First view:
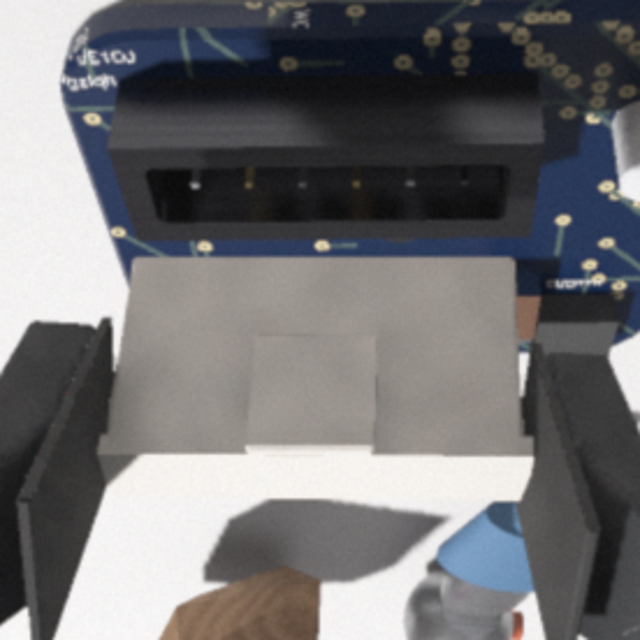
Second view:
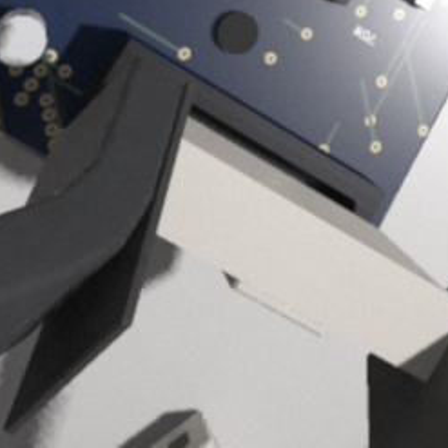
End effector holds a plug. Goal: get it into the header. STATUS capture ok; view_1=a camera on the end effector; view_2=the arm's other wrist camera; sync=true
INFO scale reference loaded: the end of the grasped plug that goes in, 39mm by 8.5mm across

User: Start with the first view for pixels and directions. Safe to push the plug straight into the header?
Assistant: Yes. It's lined up and straight, so guide it straight in.
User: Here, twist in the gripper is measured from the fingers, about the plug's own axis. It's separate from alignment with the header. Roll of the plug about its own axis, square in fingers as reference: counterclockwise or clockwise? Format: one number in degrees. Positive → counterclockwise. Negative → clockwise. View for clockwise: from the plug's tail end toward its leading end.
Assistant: 6
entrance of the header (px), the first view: (328, 195)
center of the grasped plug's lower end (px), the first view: (325, 280)
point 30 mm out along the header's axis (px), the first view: (319, 431)
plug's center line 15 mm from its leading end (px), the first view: (318, 403)
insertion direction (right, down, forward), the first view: [0.01, -0.86, 0.51]
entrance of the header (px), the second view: (234, 167)
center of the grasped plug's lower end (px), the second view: (253, 194)
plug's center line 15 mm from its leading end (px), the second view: (284, 235)
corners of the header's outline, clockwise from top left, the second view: (137, 70), (359, 202), (328, 260), (99, 129)
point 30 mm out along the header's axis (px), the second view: (291, 242)
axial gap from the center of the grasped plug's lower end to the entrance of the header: 12.0 mm
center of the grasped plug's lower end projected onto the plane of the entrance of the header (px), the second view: (234, 169)
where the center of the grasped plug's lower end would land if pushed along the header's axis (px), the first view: (328, 193)
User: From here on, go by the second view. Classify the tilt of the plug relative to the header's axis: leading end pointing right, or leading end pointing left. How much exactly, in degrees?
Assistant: 1° left
